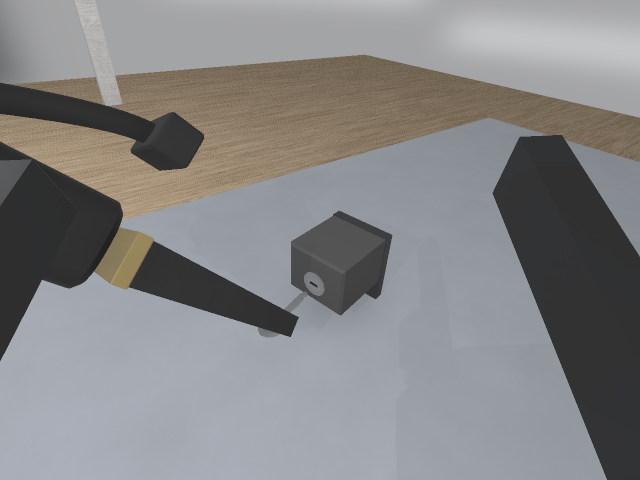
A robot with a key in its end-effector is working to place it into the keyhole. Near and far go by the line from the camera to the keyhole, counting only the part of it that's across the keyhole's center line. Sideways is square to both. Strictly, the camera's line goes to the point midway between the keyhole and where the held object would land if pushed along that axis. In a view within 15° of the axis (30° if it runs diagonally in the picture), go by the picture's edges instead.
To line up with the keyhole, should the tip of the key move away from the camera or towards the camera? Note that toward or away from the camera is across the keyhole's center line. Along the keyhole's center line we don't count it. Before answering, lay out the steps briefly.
Tip at x=306, y=292, keyhole at x=313, y=284
Gap along the axis ≈ 8.4 mm
Pushed straight in, it lands at x=313, y=287
Its miss has a component of 2.1 px away from the camera
Scale that way ≈ 0.73 px/mm
Offset = 2.1 / 0.73 = 2.9 mm
Answer: Towards

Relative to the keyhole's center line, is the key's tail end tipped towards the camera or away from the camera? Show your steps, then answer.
Tip at x=306, y=292
50 mm back along its center line: x=264, y=335
If it were straight, that would be at x=257, y=330
The difference has a component of 2.4 px towards the camera
At about 0.62 px/mm, that's 2.4 / 0.62 = 3.9 mm
Its tail end leans asin(3.9 / 50) = 4° that way, so its tip points away from the camera
Answer: Towards

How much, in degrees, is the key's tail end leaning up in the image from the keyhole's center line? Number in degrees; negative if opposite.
-6

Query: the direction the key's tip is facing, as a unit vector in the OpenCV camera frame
[0.54, -0.47, 0.70]
